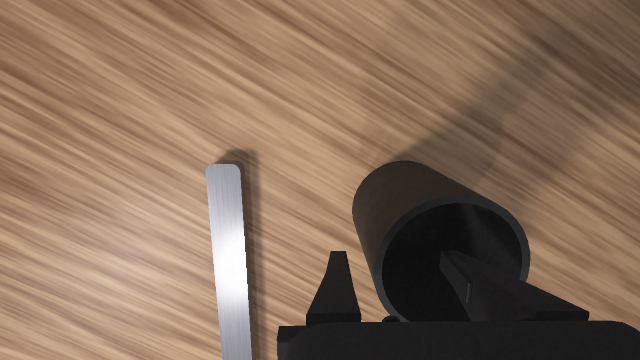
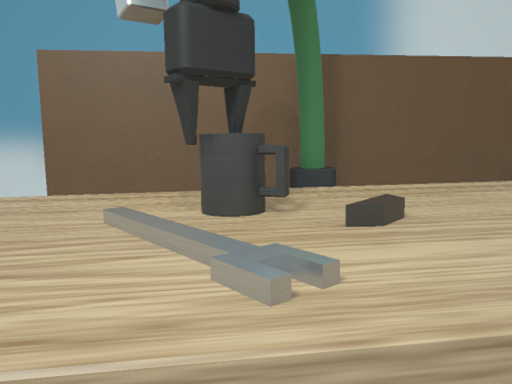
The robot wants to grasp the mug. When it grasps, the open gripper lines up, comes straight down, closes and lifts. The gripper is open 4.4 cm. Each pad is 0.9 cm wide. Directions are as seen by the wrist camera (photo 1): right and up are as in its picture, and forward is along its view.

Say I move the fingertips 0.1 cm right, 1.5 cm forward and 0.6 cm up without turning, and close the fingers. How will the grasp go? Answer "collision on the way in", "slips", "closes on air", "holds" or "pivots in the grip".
holds

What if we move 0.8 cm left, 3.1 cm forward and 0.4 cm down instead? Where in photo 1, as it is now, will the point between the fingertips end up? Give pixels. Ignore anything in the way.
(365, 253)

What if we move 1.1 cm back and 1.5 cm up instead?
(399, 230)

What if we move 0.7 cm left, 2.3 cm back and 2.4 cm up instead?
(389, 213)

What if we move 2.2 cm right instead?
(439, 259)
